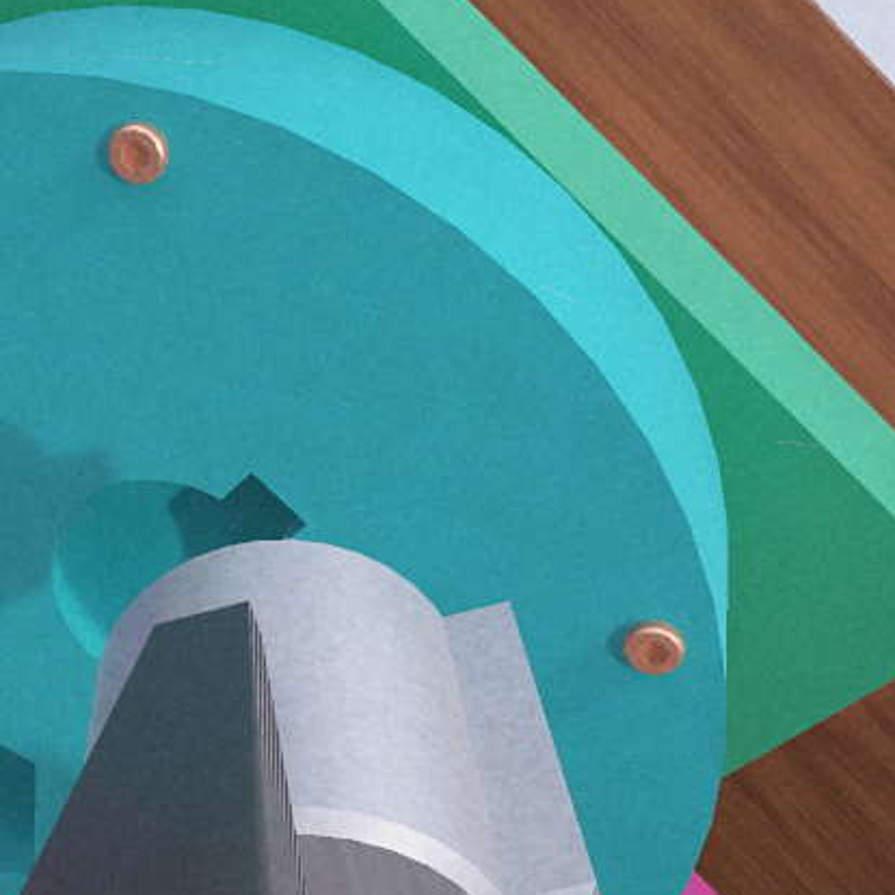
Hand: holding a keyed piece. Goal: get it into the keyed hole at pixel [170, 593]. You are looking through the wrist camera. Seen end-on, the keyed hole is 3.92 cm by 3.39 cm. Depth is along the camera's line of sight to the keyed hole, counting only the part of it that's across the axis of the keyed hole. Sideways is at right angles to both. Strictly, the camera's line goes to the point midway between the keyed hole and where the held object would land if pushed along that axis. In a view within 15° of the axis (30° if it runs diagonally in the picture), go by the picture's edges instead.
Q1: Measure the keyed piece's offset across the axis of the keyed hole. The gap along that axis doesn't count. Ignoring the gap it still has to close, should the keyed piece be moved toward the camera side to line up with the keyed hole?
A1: No
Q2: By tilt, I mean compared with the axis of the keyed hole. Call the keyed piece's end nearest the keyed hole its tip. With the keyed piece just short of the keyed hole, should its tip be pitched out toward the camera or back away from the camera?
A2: Out toward the camera
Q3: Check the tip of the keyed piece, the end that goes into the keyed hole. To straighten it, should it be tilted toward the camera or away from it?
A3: Toward the camera
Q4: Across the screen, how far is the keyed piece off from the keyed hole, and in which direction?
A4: 15 mm to the right
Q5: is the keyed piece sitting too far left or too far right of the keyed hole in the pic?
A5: too far right
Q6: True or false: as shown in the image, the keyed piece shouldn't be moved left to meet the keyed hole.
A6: False
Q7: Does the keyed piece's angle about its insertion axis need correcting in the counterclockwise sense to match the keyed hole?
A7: Yes.
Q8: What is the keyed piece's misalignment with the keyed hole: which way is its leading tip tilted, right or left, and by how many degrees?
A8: Left, 14.3 degrees
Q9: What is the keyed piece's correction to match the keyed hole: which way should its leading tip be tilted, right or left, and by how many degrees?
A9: Right, 14.3 degrees
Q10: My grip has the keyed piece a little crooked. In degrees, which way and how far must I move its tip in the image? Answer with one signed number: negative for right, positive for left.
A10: -14.3°
